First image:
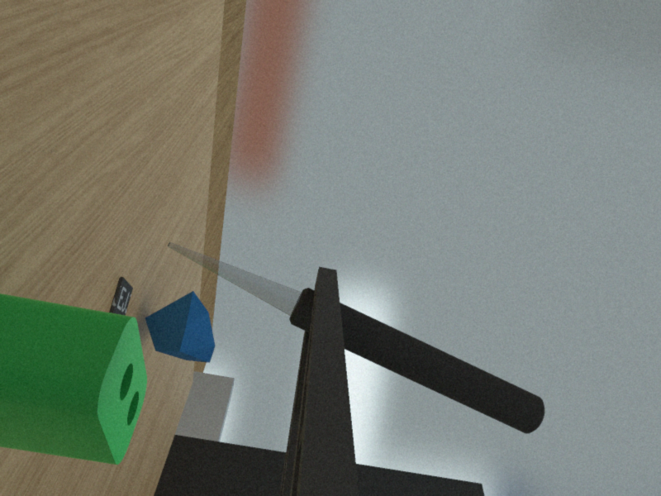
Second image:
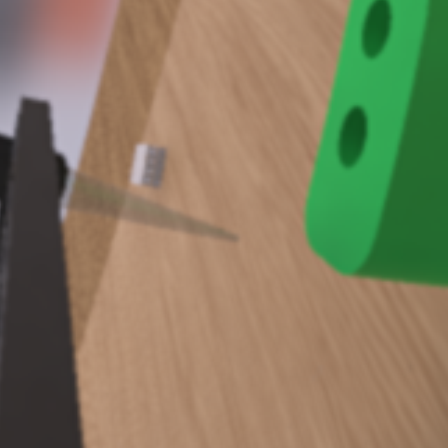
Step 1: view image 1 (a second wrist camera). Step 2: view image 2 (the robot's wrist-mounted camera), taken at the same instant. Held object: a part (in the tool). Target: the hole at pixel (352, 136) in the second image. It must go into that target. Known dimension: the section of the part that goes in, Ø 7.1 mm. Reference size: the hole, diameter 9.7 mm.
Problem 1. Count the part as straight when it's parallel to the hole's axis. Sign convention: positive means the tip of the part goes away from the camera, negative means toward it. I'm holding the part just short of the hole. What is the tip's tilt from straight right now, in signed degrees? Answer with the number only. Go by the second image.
13
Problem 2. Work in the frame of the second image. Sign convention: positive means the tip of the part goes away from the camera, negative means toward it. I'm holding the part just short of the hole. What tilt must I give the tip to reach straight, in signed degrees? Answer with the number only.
-13
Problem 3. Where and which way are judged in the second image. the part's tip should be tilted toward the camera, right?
yes
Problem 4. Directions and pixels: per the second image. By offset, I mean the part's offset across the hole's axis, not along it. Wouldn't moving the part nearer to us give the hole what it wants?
Yes
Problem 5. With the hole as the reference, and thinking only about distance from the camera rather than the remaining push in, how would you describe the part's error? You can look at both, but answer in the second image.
Further from the camera than the target
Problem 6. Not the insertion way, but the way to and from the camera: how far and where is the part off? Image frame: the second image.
32.1 mm too far from the camera
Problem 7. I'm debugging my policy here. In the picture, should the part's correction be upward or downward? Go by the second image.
Upward
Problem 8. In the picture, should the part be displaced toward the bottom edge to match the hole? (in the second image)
No
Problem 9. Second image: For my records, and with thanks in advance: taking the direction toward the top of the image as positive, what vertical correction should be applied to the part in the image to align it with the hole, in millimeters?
+19.8 mm
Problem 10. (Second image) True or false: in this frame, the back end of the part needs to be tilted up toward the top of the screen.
False
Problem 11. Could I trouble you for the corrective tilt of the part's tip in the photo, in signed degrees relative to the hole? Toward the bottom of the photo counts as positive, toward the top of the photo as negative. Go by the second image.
-7°
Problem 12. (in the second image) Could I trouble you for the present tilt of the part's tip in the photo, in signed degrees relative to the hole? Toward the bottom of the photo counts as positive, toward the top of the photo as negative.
+7°
